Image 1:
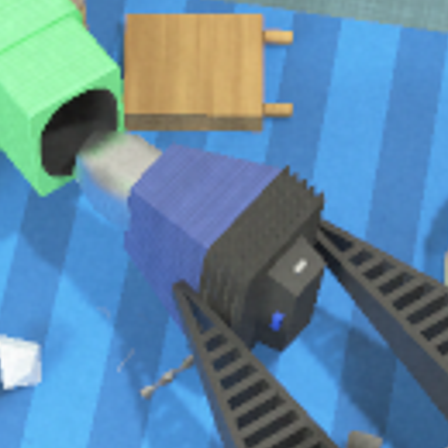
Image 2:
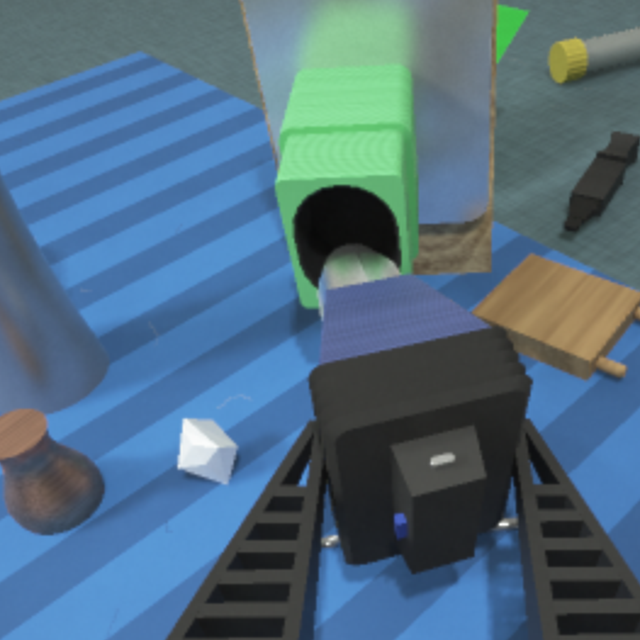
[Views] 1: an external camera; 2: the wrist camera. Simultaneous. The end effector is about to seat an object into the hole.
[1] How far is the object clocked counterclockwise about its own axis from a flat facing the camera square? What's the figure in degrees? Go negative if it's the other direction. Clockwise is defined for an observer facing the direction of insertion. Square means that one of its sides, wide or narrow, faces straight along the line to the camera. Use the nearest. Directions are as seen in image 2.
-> -12

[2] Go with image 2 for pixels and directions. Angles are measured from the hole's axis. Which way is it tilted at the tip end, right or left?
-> left

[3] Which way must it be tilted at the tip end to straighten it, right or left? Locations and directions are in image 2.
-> right

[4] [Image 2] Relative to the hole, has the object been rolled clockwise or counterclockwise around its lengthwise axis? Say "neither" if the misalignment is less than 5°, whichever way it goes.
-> neither

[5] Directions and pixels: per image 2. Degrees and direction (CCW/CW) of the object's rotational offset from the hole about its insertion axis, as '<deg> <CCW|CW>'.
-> 3 CW

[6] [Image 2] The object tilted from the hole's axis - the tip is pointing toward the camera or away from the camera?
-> Toward

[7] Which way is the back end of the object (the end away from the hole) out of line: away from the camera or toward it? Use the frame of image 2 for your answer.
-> Away from the camera

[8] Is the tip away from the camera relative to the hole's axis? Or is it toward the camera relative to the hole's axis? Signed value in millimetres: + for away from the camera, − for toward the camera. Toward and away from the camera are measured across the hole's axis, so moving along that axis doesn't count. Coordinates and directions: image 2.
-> +5
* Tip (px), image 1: (89, 153)
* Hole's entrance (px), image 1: (79, 133)
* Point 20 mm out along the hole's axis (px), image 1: (118, 179)
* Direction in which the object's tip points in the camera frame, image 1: [-0.79, -0.59, 0.13]
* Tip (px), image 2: (351, 273)
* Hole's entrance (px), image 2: (348, 246)
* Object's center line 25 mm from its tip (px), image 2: (375, 339)
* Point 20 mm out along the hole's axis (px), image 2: (343, 294)
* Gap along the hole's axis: 4 mm
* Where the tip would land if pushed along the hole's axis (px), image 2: (351, 263)
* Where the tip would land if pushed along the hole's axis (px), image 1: (81, 144)

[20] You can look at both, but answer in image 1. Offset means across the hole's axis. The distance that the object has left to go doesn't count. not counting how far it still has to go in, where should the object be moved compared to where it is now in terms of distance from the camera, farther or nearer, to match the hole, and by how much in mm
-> nearer, 5 mm

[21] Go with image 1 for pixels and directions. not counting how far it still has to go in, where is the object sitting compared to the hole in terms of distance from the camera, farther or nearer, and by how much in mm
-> farther, 5 mm
